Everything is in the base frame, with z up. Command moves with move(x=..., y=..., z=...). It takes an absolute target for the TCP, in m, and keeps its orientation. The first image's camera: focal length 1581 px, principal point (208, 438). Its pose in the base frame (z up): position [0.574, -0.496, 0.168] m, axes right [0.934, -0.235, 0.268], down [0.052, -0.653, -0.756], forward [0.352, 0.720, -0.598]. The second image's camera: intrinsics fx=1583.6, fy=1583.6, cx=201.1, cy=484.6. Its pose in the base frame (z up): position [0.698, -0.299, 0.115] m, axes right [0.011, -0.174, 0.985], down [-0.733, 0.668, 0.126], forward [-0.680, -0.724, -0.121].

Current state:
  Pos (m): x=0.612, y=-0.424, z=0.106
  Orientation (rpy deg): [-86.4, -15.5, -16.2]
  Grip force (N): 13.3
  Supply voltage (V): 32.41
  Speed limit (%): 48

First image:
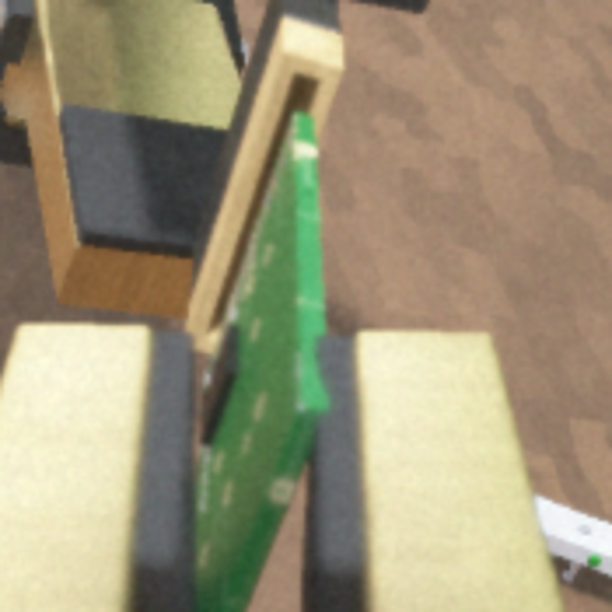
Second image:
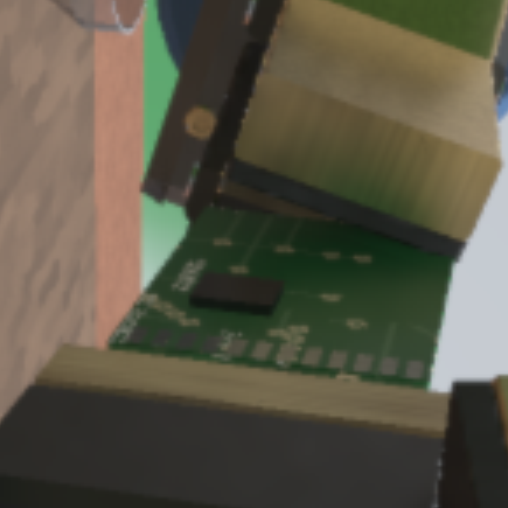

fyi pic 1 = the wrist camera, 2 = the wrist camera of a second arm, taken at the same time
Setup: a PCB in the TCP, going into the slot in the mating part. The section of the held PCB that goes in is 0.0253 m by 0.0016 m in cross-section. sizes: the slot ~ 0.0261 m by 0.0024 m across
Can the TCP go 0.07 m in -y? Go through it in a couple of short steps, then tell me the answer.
Now at x=0.612, y=-0.424, z=0.106
Move by x=0.000, y=-0.070, z=0.000
x: 0.612 + 0.000 = 0.612
y: -0.424 - 0.070 = -0.494
z: 0.106 + 0.000 = 0.106
Answer: move(x=0.612, y=-0.494, z=0.106)
